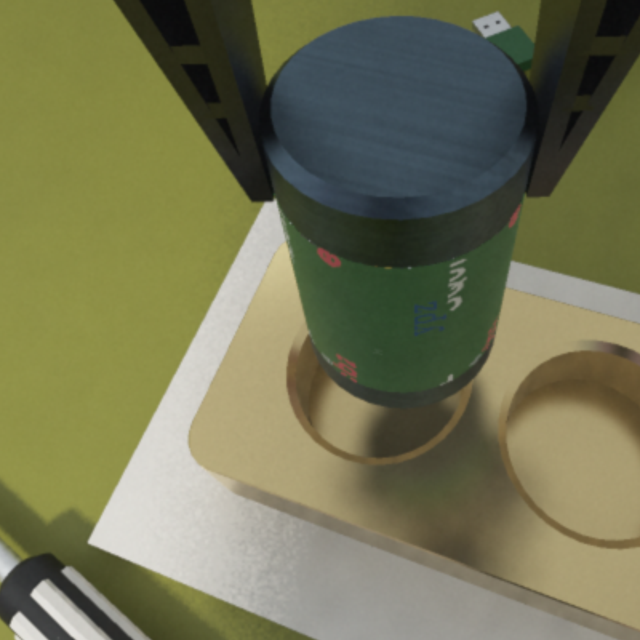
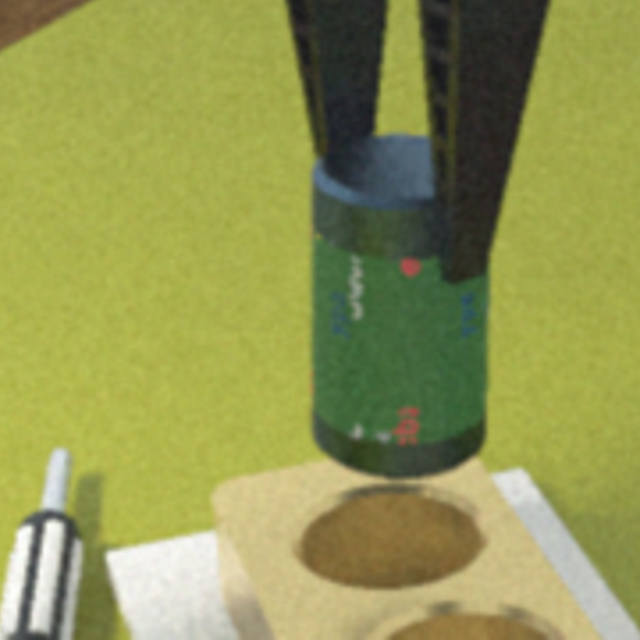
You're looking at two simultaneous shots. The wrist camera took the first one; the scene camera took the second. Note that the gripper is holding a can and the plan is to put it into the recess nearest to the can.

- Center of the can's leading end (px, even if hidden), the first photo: (402, 321)
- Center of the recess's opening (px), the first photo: (379, 366)
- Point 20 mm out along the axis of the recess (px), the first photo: (372, 334)
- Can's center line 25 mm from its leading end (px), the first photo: (401, 259)
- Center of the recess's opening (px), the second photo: (389, 534)
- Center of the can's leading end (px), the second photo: (398, 439)
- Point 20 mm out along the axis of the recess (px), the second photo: (383, 457)
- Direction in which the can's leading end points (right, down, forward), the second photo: [0.01, 0.97, 0.25]
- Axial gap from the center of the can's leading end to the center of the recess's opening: 27.8 mm
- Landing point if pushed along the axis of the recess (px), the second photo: (406, 547)
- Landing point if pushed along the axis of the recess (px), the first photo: (408, 367)

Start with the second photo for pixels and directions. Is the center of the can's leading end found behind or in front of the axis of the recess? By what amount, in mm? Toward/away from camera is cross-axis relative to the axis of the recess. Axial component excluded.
6.2 mm in front

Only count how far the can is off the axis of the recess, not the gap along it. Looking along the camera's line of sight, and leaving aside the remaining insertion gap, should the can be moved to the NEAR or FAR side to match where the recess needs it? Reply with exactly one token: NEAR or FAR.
FAR

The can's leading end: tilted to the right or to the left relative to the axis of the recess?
Left

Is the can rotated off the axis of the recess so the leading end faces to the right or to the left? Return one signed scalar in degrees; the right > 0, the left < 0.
-4

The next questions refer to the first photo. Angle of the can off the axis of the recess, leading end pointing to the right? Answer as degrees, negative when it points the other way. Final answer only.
-3
